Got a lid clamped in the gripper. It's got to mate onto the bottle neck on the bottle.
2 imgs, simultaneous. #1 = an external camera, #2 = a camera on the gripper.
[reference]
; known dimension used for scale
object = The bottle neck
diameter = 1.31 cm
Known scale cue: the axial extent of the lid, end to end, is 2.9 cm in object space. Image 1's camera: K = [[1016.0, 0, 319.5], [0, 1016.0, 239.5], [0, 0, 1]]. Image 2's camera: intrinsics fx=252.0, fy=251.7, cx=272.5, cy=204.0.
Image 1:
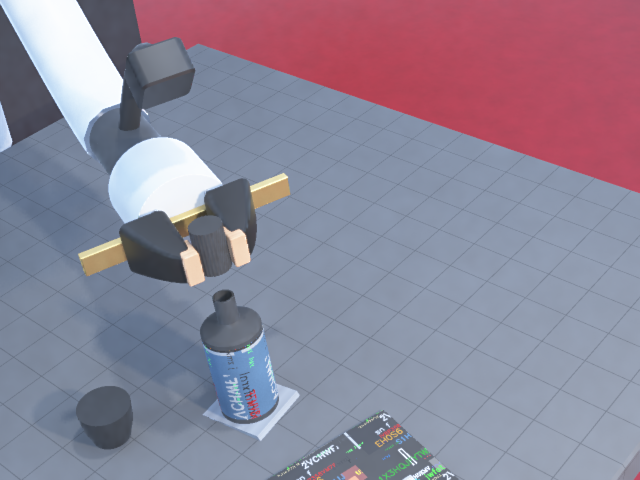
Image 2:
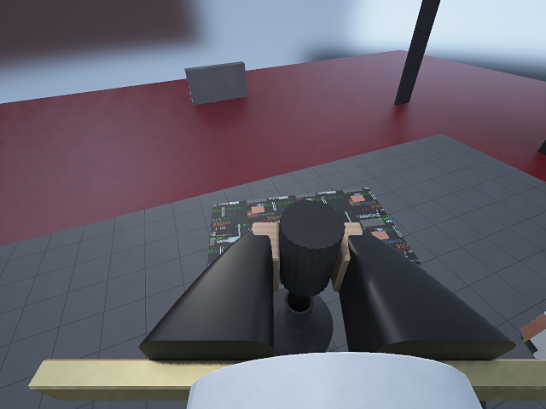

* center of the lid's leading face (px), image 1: (215, 266)
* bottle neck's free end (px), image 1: (222, 296)
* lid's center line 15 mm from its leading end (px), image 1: (210, 245)
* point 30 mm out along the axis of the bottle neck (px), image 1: (212, 255)
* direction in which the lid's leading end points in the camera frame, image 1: [0.14, 0.81, 0.57]
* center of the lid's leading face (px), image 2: (303, 272)
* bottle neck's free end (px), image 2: (299, 299)
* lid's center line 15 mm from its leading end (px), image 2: (307, 249)
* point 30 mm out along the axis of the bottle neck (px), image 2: (305, 262)
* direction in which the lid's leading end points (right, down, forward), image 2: [0.00, 0.71, 0.70]
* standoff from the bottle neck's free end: 0.0221 m
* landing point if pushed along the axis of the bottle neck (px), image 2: (299, 298)
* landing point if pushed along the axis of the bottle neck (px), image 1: (222, 296)
